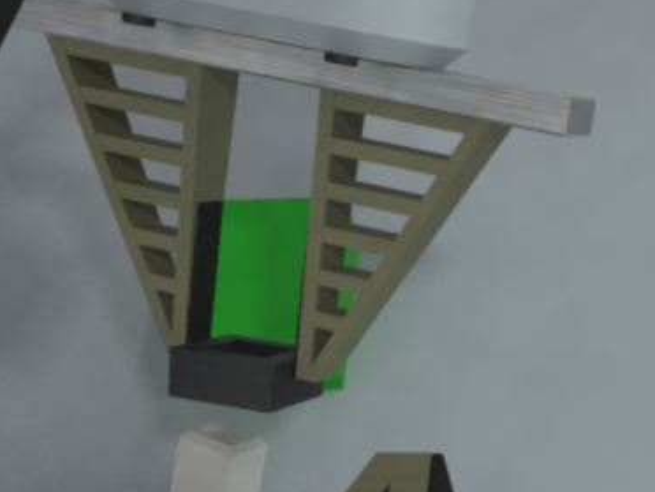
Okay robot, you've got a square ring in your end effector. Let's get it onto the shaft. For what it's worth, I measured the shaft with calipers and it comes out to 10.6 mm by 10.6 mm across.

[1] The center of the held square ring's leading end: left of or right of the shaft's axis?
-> Right
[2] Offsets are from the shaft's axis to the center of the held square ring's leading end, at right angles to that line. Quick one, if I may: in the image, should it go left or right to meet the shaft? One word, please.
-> left
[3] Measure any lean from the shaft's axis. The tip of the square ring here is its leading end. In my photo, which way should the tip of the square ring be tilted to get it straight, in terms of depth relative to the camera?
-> Away from the camera
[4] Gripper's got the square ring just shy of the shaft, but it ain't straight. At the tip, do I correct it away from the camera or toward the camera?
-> Away
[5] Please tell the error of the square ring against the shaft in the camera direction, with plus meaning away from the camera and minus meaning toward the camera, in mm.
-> -4.1 mm
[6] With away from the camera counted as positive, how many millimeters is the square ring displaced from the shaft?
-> -4.1 mm
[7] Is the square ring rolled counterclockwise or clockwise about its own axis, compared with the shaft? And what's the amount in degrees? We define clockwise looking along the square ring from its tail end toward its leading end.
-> Counterclockwise, 4 degrees
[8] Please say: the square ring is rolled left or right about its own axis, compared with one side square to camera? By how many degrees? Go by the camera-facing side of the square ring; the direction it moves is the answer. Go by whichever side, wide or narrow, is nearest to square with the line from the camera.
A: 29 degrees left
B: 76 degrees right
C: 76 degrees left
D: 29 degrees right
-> A
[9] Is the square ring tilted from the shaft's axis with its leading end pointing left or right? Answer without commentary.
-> Right
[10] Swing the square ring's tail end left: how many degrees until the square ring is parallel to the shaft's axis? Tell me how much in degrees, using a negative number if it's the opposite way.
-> -7
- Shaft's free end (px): (225, 433)
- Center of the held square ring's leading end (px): (247, 395)
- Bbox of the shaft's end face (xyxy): [191, 421, 259, 446]
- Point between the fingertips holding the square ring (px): (249, 361)
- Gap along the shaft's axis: 9.1 mm
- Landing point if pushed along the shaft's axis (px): (238, 444)
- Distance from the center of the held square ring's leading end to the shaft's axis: 4.8 mm
